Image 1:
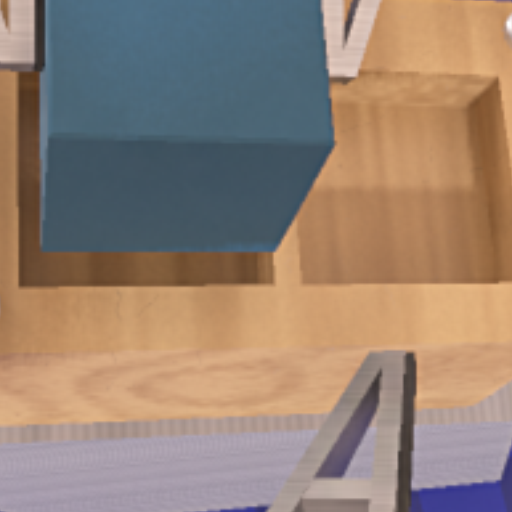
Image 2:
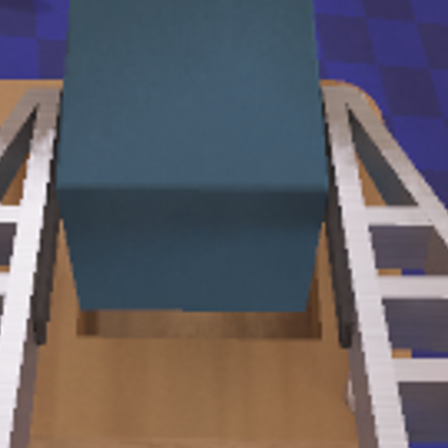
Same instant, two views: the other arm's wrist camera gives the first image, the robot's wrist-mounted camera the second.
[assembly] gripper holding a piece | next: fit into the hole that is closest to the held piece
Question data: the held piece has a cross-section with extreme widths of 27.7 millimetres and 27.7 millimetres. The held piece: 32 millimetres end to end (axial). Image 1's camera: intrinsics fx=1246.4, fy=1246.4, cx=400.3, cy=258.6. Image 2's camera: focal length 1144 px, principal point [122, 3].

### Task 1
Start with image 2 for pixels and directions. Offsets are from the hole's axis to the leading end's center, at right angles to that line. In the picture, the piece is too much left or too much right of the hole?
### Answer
Too much left
